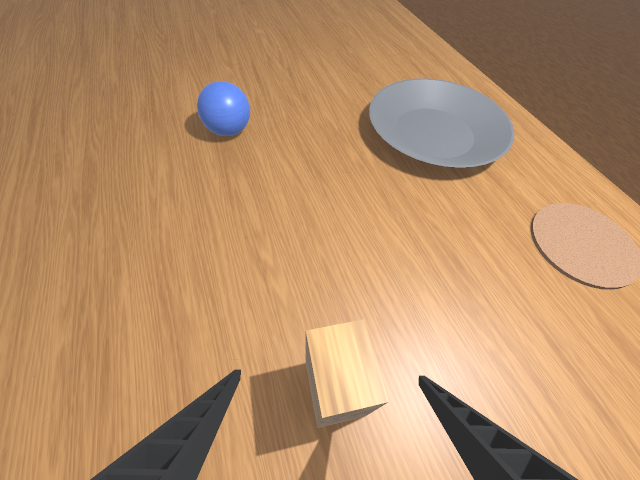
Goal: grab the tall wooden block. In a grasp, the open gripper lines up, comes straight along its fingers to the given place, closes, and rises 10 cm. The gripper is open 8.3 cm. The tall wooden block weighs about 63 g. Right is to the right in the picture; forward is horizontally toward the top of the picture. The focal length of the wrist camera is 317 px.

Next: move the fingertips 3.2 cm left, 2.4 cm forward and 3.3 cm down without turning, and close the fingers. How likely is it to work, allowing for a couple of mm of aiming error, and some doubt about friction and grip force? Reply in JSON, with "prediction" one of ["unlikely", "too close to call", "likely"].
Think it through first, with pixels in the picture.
Open fingertips: [201, 341] and [341, 345]
Their height above the table: 5.3 cm
Way in: a finger hits the tall wooden block at [346, 368].
Answer: {"prediction": "unlikely"}

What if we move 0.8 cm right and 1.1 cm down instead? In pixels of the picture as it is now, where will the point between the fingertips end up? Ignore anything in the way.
[344, 381]

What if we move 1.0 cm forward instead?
[329, 354]

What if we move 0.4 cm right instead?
[339, 377]

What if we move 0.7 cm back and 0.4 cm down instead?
[329, 394]
